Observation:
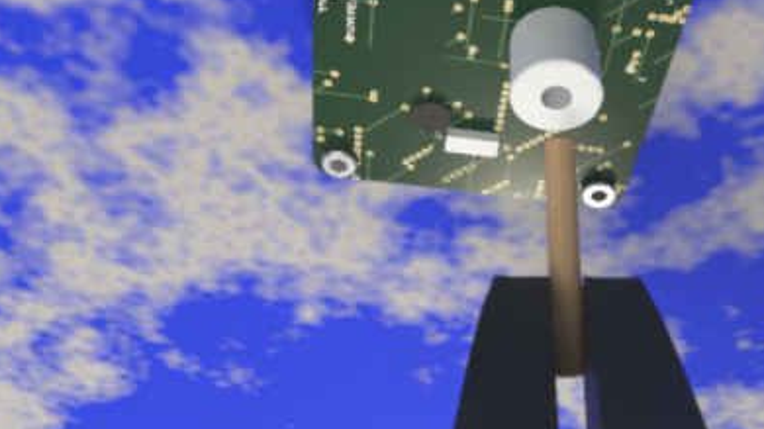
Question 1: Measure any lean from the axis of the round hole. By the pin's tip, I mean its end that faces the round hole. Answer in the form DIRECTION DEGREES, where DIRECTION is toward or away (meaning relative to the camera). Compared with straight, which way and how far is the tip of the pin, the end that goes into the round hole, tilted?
toward 23
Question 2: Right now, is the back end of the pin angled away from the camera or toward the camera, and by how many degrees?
Away from the camera, 23 degrees
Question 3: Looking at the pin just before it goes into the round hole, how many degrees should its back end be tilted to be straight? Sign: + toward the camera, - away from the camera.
+23°
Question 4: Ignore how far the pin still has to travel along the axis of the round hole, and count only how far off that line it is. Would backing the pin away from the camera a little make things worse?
No
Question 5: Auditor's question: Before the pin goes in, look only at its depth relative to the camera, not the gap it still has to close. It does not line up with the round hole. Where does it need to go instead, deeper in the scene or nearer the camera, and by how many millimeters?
Deeper in the scene, 1 mm
